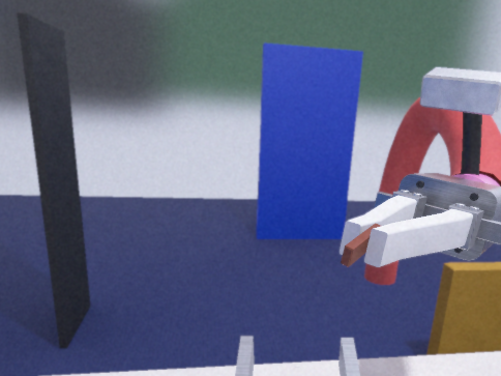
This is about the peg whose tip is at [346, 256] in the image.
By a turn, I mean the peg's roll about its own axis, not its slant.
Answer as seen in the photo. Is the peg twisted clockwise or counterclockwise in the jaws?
clockwise

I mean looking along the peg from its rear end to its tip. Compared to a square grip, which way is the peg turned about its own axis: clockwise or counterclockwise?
counterclockwise
